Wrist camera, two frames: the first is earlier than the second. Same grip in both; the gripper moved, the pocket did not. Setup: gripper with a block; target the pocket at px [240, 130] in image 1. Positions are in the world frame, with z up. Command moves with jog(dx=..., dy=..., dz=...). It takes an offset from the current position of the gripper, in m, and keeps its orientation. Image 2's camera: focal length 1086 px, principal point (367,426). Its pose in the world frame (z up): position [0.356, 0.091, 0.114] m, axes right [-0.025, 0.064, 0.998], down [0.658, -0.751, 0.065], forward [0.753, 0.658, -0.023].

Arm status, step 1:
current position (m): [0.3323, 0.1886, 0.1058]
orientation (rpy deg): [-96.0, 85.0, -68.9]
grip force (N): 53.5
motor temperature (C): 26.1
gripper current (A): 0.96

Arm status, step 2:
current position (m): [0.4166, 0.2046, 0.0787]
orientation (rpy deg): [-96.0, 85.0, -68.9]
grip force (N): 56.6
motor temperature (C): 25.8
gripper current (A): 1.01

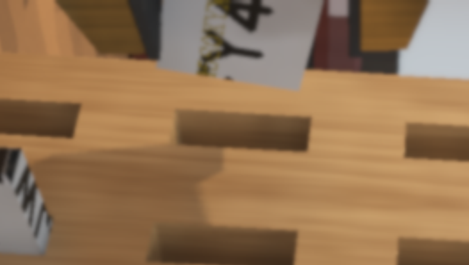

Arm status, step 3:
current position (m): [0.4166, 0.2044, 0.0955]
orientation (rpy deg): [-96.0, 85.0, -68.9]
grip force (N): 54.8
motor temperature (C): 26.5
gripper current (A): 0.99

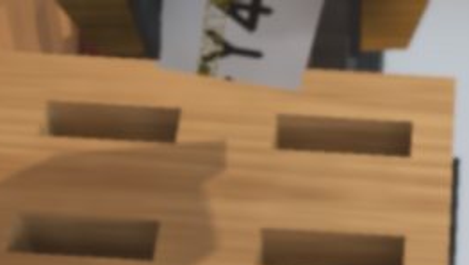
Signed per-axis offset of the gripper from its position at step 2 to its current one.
[0.0000, -0.0002, 0.0168]
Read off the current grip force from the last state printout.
54.8 N
